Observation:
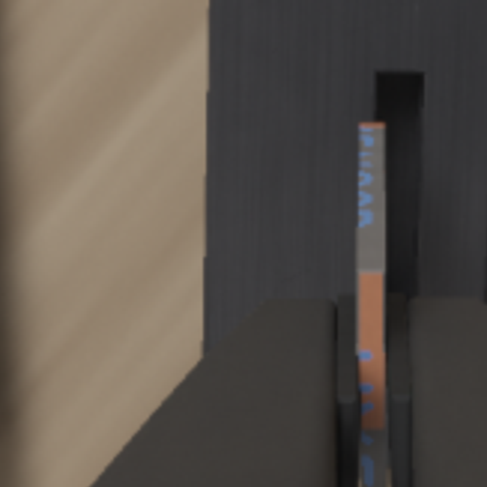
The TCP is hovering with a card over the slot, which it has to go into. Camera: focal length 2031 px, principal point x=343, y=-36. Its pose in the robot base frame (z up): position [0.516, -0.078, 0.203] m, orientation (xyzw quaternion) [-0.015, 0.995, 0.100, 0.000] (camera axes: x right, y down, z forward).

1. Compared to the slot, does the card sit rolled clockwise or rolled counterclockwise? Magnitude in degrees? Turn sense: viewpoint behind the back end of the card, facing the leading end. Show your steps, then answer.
Across its leading end, its midline runs from x=362, y=249 to x=385, y=249
Matched to the slot, that would run from x=362, y=248 to x=385, y=249
So it's rolled about 2° counterclockwise
=> counterclockwise, 2°

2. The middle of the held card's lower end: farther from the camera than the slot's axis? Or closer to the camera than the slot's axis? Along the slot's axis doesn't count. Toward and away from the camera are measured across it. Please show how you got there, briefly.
Leading end at x=373, y=249, slot at x=395, y=209
Gap along the axis ≈ 8.0 mm
Pushed straight in, it lands at x=372, y=220
Its miss has a component of 9.5 px farther from the camera
Scale that way ≈ 10.15 px/mm
Offset = 9.5 / 10.15 = 0.9 mm
=> farther

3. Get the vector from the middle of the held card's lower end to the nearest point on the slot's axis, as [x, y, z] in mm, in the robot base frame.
[-2.1, -1.1, 0.0]

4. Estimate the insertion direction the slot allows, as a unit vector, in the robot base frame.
[0.00, 0.00, -1.00]

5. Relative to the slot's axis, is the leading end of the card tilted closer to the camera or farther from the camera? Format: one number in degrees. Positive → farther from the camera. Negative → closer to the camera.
-4

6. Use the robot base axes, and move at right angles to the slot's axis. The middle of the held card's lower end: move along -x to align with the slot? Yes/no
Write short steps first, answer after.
Move right ≈ 2.2 mm, along [-1.00, -0.08, 0.00]
Move farther from the camera ≈ -0.9 mm, along [-0.08, 1.00, 0.00]
x: 2.2 × -1.0 + -0.9 × -0.08 = -2.1 mm
=> yes

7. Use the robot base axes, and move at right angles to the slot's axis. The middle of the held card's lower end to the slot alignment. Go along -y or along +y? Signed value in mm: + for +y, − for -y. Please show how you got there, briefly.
Move right ≈ 2.2 mm, along [-1.00, -0.08, 0.00]
Move farther from the camera ≈ -0.9 mm, along [-0.08, 1.00, 0.00]
y: 2.2 × -0.08 + -0.9 × 1.0 = -1.1 mm
=> -1.1

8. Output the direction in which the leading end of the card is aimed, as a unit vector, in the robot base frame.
[-0.01, -0.07, -1.00]

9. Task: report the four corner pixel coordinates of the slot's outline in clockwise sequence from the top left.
x=377, y=73, x=425, y=74, x=414, y=342, x=367, y=341

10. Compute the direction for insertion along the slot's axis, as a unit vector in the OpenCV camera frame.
[0.00, -0.20, 0.98]

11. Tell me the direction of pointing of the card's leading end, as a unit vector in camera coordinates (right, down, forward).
[0.02, -0.26, 0.96]

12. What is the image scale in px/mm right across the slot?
10.6

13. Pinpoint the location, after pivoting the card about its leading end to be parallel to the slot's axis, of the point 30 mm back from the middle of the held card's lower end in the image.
x=378, y=382
